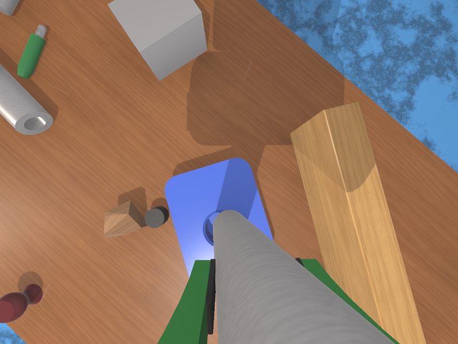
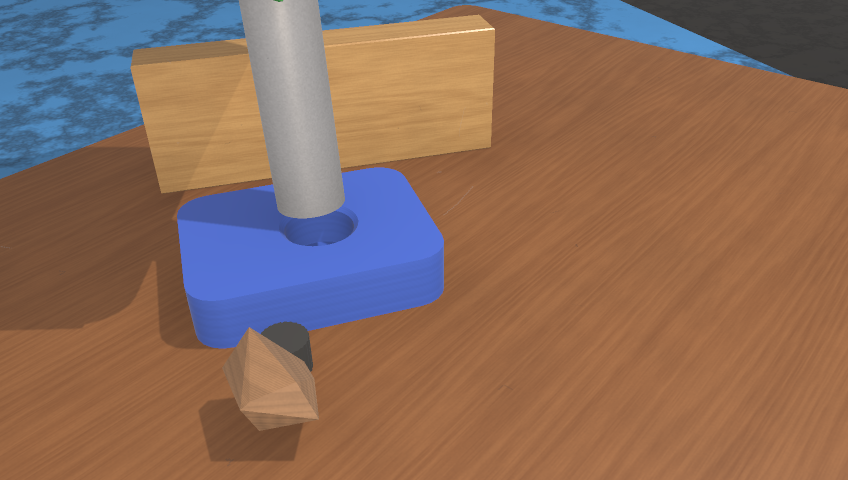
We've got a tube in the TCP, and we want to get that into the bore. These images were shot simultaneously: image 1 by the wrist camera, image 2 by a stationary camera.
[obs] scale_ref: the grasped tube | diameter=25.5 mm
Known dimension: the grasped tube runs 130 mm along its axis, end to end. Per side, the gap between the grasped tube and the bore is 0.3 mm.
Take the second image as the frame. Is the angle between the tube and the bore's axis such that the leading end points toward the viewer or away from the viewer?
toward
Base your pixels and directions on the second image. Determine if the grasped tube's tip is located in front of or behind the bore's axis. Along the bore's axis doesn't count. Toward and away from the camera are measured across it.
behind
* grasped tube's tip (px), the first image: (229, 226)
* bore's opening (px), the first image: (221, 228)
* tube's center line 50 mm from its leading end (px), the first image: (239, 247)
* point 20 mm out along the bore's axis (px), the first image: (220, 236)
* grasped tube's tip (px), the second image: (311, 202)
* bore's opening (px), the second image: (318, 223)
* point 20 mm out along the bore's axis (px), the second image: (313, 177)
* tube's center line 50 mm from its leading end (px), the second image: (290, 72)
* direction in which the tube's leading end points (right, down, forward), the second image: [0.07, 0.87, 0.49]
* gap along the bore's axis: 5.6 mm
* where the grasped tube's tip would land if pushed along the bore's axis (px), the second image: (312, 215)
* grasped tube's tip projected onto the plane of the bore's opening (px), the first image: (229, 225)
